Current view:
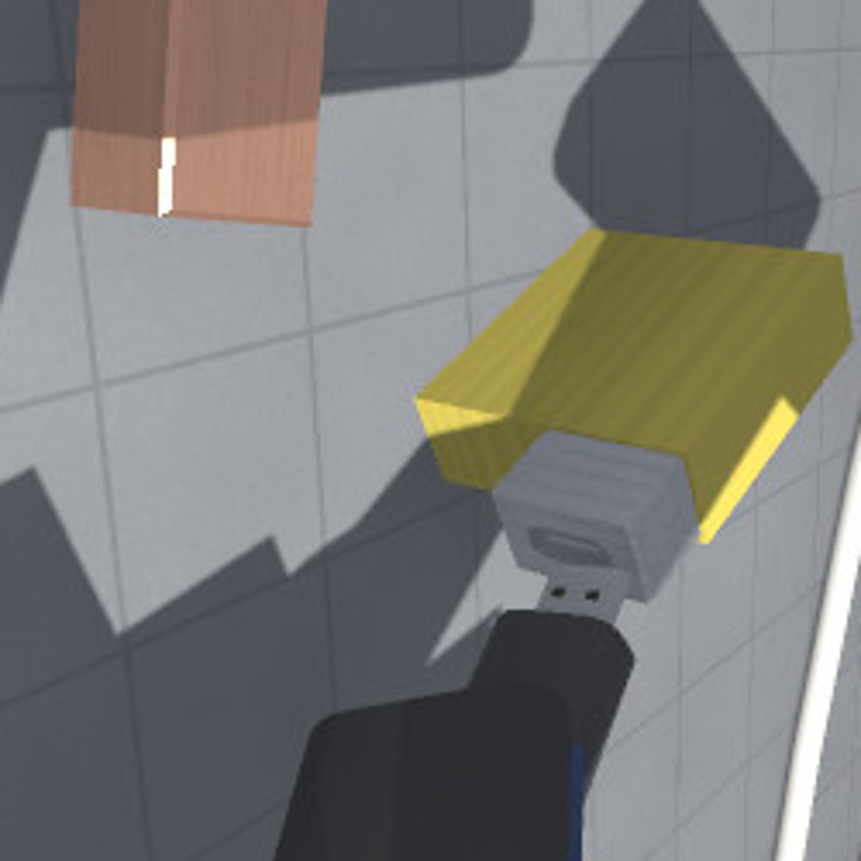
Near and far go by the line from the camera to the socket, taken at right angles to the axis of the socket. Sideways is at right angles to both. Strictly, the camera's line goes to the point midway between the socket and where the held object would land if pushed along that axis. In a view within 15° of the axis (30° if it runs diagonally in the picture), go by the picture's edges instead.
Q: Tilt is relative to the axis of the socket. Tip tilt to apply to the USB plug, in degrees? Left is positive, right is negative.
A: -14.4°

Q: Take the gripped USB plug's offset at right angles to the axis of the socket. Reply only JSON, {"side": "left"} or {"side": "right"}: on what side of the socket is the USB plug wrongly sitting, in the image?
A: {"side": "right"}

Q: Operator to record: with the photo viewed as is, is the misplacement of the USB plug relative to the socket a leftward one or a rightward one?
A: Rightward

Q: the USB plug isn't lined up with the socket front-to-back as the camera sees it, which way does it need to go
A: back, away from the camera

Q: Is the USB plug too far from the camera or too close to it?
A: Too close to the camera, by 2 mm.

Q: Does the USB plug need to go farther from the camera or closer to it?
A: Farther from the camera, by 2 mm.
